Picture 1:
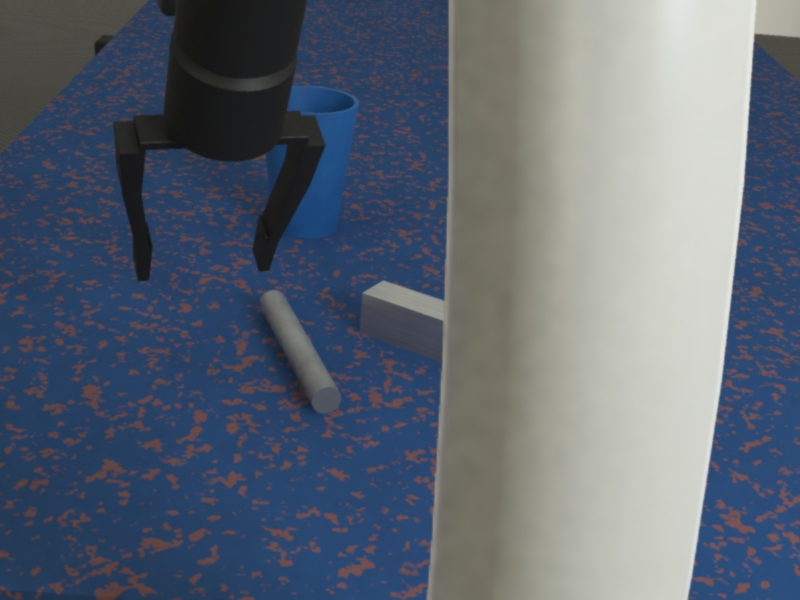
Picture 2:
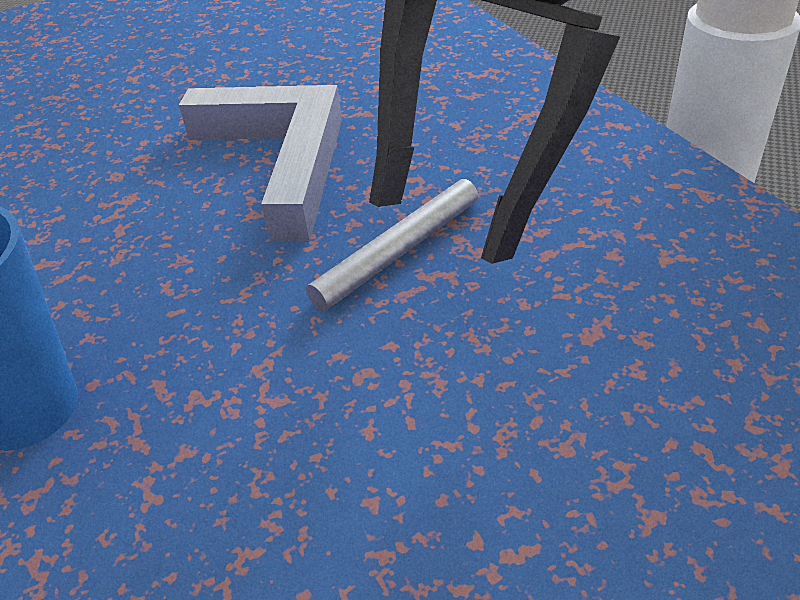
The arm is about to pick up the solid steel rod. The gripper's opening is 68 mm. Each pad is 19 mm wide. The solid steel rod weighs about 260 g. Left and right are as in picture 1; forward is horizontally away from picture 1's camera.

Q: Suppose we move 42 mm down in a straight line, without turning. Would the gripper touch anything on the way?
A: No
